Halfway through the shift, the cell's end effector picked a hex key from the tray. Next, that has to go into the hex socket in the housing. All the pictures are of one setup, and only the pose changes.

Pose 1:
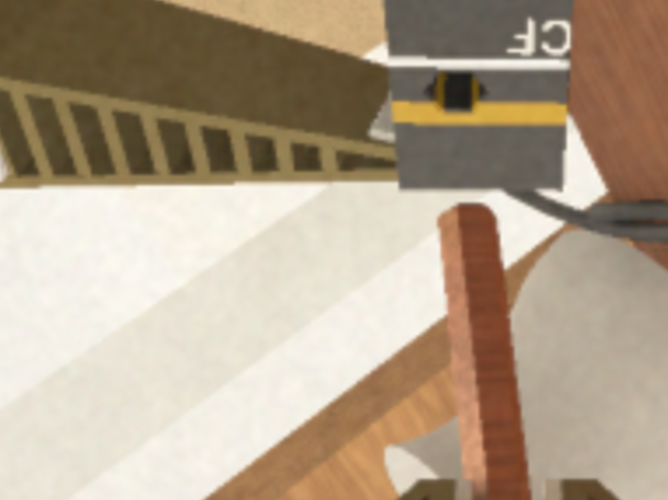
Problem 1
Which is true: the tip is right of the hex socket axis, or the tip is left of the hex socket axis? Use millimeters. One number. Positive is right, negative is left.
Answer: 2
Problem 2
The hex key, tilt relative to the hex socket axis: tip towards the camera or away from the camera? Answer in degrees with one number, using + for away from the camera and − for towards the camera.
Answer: -18
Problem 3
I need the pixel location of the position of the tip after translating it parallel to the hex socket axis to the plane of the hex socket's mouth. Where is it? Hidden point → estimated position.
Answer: x=471, y=80
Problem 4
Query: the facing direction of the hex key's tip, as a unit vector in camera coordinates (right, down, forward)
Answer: [-0.13, -0.91, 0.39]

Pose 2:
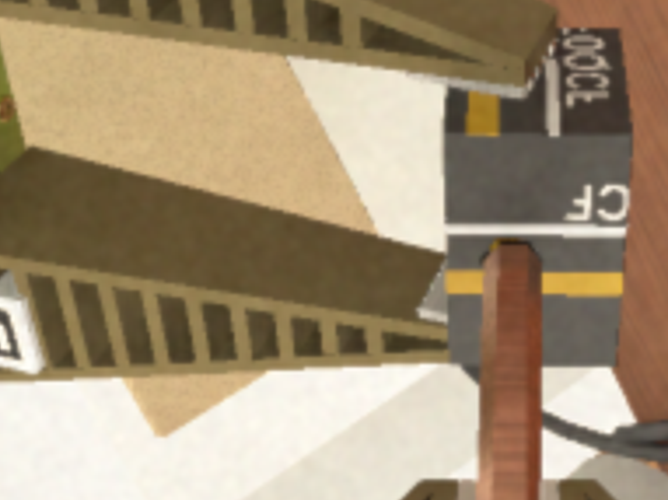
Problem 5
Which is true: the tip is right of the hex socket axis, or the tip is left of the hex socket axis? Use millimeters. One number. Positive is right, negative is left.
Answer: 0
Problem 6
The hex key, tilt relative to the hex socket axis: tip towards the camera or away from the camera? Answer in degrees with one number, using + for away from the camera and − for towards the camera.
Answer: -12
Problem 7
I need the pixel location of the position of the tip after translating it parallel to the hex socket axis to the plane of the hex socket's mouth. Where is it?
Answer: x=512, y=239
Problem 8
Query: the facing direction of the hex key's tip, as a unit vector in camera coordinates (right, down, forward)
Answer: [-0.01, -0.76, 0.65]
